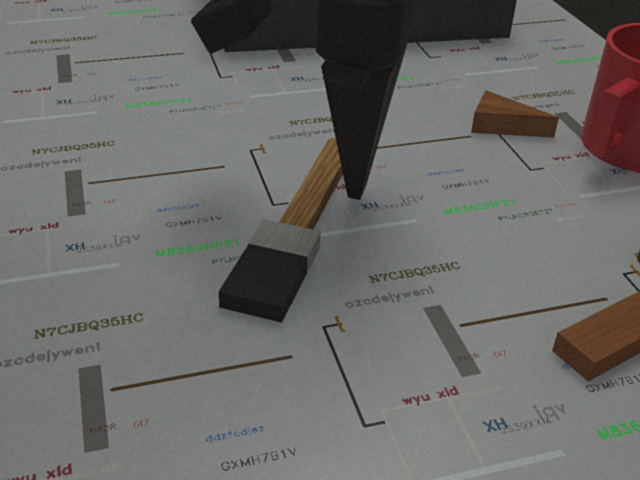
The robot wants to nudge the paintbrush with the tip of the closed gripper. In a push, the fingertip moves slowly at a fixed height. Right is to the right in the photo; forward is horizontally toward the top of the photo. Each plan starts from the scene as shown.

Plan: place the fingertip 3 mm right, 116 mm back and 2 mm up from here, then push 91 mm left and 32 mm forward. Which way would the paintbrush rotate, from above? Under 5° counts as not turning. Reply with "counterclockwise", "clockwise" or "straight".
clockwise

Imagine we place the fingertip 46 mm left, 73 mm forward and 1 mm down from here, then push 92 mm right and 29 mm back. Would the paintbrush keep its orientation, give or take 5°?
No.

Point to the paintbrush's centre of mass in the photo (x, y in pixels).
(294, 228)
